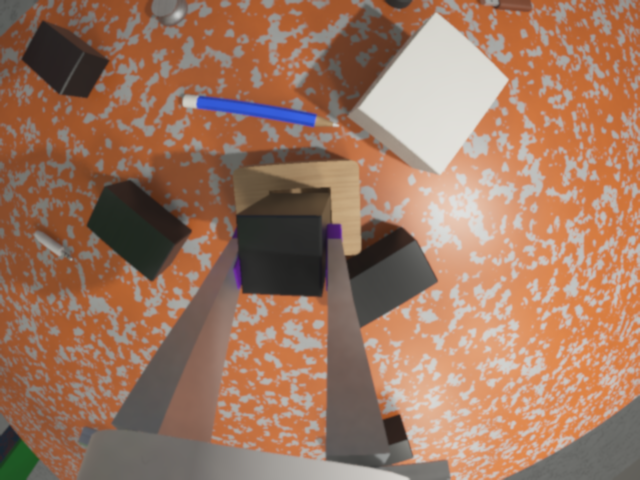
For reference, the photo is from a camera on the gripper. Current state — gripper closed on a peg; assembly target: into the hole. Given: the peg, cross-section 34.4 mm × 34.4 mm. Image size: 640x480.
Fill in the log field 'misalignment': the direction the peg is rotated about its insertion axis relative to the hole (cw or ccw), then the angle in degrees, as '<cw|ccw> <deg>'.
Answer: cw 2.8

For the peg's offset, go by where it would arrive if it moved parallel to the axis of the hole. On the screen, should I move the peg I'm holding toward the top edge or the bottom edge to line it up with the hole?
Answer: top

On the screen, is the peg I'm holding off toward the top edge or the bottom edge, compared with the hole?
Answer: bottom

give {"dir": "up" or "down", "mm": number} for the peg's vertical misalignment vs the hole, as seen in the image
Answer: {"dir": "down", "mm": 1.0}

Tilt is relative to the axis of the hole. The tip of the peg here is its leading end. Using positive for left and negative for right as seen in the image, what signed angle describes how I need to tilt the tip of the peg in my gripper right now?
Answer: 6.4°

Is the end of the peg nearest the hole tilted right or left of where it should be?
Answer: right

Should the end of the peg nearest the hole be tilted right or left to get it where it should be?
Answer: left
